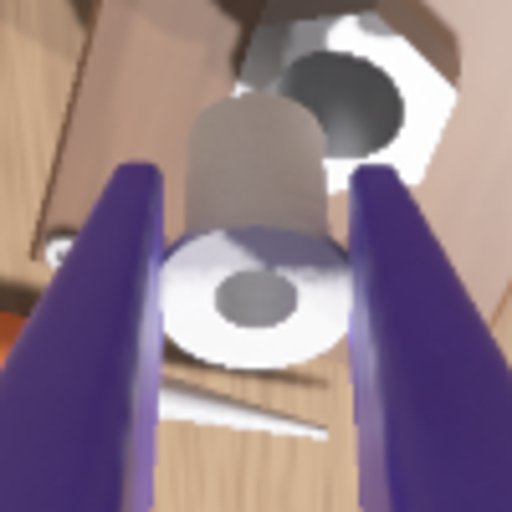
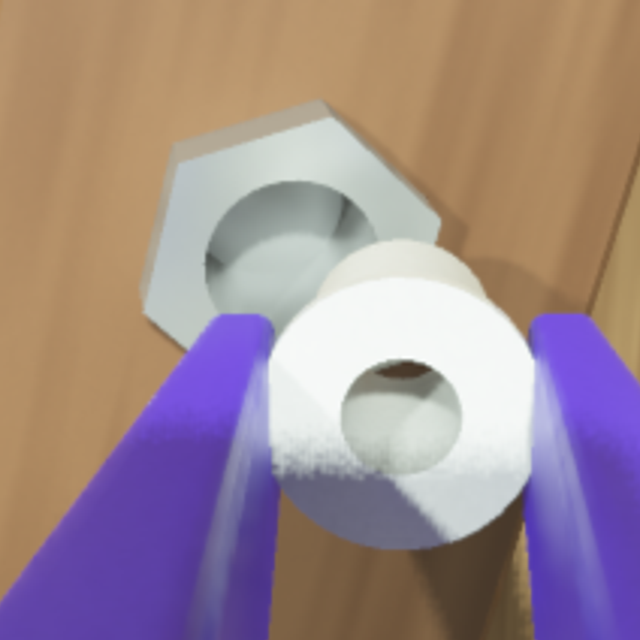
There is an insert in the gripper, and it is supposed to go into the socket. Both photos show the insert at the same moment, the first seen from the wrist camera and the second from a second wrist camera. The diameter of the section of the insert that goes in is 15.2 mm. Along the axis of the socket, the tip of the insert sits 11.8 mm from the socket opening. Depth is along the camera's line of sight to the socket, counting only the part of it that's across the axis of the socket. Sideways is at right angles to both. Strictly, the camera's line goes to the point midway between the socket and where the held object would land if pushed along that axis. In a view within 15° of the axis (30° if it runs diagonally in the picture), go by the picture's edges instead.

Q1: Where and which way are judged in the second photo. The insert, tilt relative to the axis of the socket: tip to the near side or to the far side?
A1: far side
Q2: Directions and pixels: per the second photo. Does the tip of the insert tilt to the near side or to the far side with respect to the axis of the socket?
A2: far side
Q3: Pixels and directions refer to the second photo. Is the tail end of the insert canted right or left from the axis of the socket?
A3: left
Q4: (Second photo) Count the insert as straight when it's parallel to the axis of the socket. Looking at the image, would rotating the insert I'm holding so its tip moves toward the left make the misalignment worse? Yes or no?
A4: No
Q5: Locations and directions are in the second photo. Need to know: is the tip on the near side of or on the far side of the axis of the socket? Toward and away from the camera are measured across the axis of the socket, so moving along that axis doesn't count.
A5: far side
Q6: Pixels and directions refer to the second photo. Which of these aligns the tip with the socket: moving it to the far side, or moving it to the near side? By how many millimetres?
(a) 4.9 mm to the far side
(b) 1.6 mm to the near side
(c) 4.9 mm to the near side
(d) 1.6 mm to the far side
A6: c
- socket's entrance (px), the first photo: (338, 106)
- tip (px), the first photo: (256, 145)
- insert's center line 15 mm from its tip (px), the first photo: (256, 241)
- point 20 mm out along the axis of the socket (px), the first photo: (311, 214)
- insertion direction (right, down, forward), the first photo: [0.18, -0.59, 0.78]
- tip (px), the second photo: (401, 329)
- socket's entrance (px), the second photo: (293, 266)
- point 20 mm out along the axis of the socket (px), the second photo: (326, 346)
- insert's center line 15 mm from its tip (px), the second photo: (401, 382)
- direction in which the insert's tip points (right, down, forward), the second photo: [0.00, -0.32, 0.95]
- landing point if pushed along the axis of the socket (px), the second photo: (377, 283)
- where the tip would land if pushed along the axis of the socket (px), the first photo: (274, 85)
